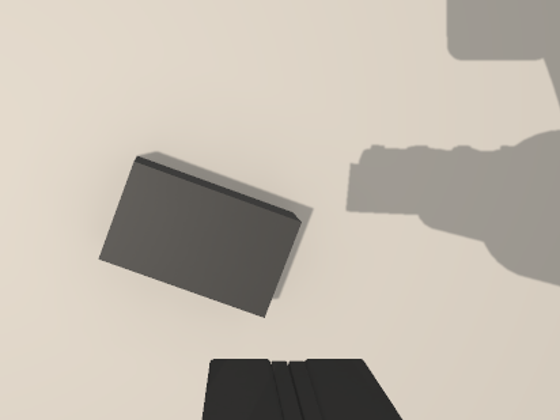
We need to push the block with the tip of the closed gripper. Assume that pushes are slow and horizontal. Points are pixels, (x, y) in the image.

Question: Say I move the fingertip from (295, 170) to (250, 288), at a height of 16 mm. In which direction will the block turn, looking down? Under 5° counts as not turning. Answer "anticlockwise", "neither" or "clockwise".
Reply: clockwise
